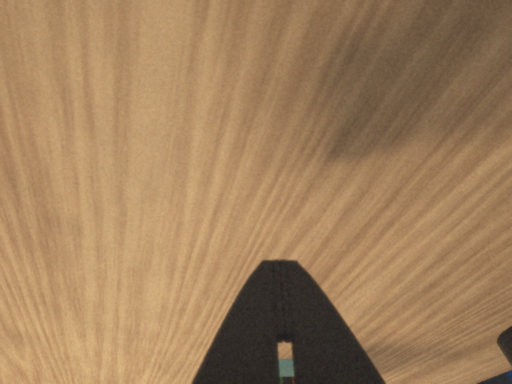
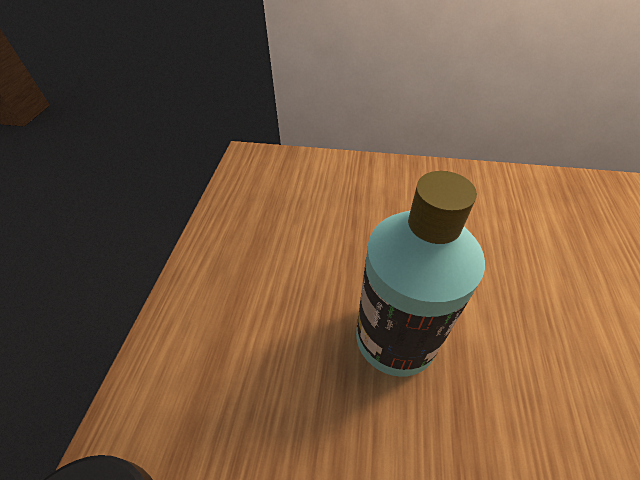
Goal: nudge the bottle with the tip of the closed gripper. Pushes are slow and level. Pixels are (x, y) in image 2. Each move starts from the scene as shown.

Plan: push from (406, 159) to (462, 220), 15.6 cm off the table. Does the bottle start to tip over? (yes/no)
yes

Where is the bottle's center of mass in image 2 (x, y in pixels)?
(410, 294)

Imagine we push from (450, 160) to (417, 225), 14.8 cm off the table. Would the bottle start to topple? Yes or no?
Yes
